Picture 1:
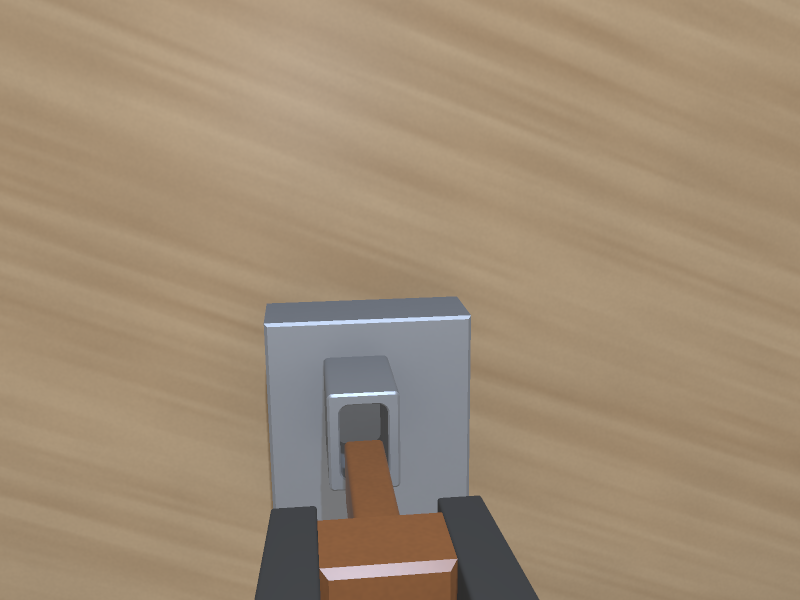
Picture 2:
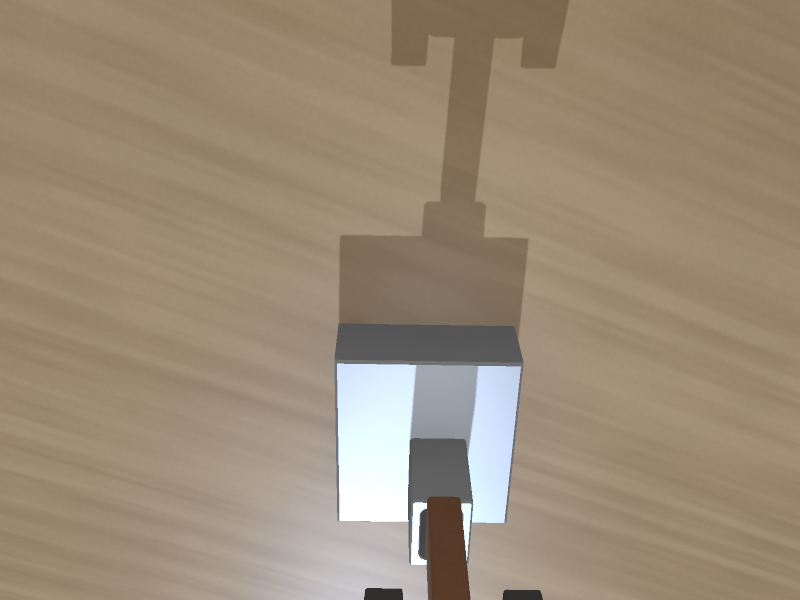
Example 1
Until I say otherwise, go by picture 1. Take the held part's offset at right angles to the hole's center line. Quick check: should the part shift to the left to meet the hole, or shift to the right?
It should shift to the right.
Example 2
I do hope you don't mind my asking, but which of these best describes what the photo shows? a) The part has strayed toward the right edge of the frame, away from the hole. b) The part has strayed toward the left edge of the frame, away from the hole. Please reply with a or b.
b
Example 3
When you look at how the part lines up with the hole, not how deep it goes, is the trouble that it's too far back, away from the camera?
Yes
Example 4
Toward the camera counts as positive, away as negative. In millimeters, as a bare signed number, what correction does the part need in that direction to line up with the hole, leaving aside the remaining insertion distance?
4.9
